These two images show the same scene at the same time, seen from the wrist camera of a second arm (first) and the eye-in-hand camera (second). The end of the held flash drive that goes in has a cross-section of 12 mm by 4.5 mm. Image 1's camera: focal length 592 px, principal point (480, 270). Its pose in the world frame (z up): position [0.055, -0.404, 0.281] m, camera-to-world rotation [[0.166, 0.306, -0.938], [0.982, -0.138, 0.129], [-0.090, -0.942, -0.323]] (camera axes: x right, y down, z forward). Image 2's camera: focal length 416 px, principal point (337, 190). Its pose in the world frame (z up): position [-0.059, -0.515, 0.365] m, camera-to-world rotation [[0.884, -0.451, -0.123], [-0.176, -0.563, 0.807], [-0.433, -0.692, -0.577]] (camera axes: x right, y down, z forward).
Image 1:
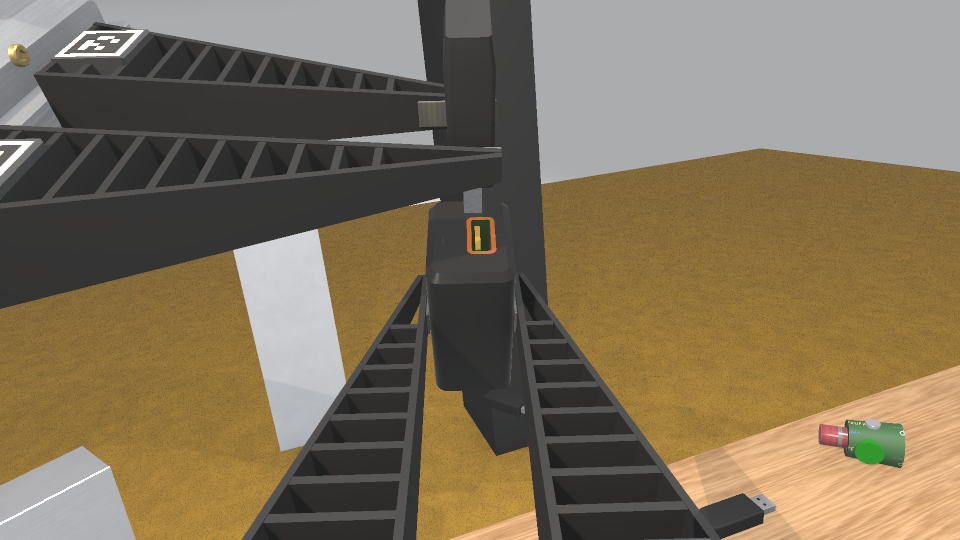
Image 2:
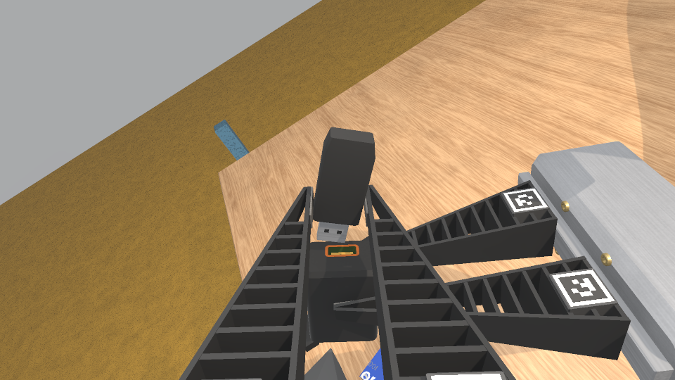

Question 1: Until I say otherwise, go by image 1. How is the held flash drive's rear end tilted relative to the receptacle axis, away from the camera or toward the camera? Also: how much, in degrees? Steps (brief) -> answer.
If it were straight, the held flash drive would be seen about 54° from end-on
It's seen about 43° from end-on
Its rear end leans 54 - 43 = 11° toward the camera, so its tip points away from the camera
So: toward, 11 degrees

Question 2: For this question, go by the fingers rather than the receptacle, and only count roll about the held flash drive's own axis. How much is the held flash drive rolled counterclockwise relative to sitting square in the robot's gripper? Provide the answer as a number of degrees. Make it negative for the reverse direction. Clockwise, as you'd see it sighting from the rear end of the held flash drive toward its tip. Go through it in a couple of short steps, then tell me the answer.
Across its tip, its midline runs from (463, 196) to (481, 195)
Square in the fingers, that would run from (463, 196) to (481, 195)
So it's rolled about 0°
So: 0

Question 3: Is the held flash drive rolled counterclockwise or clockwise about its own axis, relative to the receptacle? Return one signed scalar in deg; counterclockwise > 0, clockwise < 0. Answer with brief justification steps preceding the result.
Across its tip, its midline runs from (463, 196) to (481, 195)
Matched to the receptacle, that would run from (463, 196) to (481, 195)
So it's rolled about 0°
So: 0

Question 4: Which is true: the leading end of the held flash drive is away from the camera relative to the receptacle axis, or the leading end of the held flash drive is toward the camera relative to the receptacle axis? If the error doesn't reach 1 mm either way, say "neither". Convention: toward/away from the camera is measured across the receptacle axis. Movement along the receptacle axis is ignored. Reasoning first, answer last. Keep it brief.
Image 1: tip at (472, 195), receptacle at (481, 235)
Image 2: tip at (330, 238), receptacle at (342, 250)
Let g be the gap along the axis, d the offset away from image 1's camera, and s the offset to the right in image 1
s ≈ -2.0 mm
In image 1 it looks 9.9 mm out along the axis: 0.77 g + 0.64 d + 0.01 s = 9.9
In image 2 it looks -4.6 mm across the axis (right is positive): -1.0 d + 0.01 s = -4.6
Solving: g = 9.1 mm, d = 4.6 mm
So: away
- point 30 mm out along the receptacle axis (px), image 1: (480, 131)
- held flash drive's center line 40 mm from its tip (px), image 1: (469, 57)
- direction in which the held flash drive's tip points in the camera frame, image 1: [0.01, 0.59, 0.81]
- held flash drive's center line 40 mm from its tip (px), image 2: (347, 157)
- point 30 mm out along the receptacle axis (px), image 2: (340, 195)
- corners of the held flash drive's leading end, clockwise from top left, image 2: (316, 233), (344, 236), (344, 243), (316, 240)
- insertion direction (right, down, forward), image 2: [0.03, 0.82, 0.57]
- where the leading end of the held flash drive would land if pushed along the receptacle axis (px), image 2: (331, 254)
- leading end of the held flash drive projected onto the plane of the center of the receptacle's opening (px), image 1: (473, 223)

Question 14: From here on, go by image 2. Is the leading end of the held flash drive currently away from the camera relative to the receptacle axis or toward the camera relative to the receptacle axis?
toward
